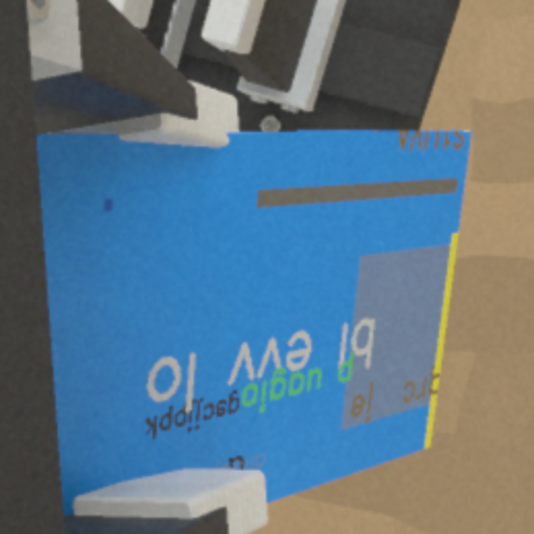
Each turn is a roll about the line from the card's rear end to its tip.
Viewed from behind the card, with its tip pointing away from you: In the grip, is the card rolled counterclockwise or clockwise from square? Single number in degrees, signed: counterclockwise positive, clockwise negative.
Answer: -16

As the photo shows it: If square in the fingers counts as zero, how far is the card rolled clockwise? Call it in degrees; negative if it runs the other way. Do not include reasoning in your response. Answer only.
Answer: 16

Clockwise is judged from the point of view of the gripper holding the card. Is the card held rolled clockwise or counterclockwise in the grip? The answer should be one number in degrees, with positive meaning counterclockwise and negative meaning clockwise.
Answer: -16

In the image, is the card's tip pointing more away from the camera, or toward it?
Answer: away
